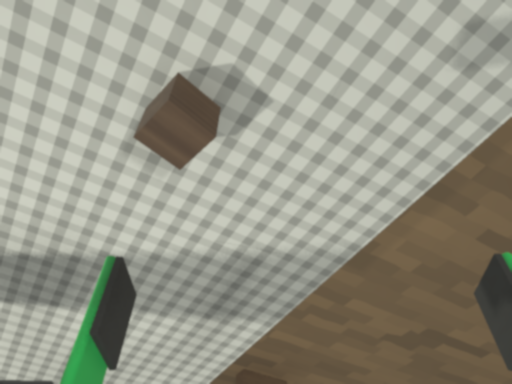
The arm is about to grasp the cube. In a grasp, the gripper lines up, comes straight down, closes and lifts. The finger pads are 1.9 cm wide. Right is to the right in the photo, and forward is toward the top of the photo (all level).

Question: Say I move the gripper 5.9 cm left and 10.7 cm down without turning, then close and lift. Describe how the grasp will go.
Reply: It slips out as the fingers close.
